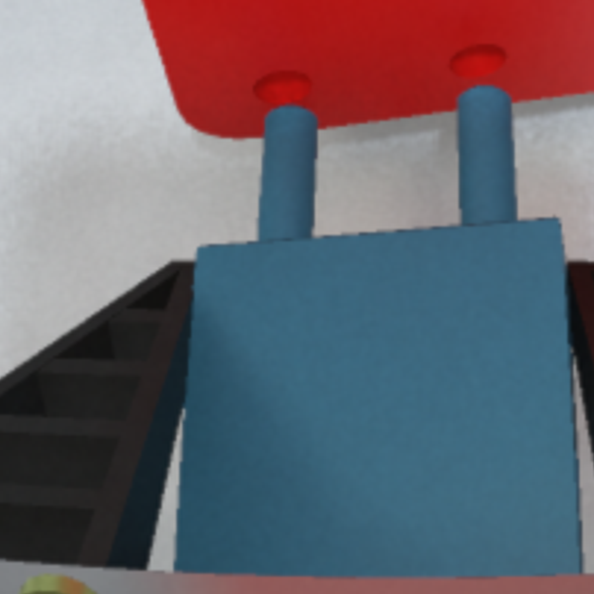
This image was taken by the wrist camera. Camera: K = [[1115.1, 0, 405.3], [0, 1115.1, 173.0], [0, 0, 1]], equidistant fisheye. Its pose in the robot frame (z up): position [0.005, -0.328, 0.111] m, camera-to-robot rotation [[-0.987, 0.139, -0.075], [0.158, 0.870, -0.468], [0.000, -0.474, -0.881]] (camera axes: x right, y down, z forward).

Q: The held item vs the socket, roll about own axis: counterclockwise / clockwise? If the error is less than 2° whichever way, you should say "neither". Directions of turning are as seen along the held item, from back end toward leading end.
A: counterclockwise

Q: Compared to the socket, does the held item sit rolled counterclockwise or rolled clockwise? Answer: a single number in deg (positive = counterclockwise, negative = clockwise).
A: 11

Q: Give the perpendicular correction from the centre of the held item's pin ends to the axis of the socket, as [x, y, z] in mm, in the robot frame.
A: [0.2, 0.0, 2.3]

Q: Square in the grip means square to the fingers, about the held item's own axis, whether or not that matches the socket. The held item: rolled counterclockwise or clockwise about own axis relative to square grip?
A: counterclockwise

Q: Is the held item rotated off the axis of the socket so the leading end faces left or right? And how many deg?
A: right, 9°

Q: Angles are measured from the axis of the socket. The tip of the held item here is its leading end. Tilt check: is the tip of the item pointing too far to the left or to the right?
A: right

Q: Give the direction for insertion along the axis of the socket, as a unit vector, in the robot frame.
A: [0.00, -1.00, 0.00]

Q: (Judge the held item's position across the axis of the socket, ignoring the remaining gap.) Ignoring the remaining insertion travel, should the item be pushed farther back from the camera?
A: No.
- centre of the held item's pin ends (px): [386, 105]
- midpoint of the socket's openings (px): [380, 73]
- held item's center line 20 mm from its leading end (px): [384, 297]
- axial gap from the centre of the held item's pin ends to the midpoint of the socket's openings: 2.3 mm
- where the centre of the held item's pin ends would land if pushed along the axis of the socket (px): [382, 86]
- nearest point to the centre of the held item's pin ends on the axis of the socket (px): [384, 93]
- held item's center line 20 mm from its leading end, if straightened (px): [420, 294]
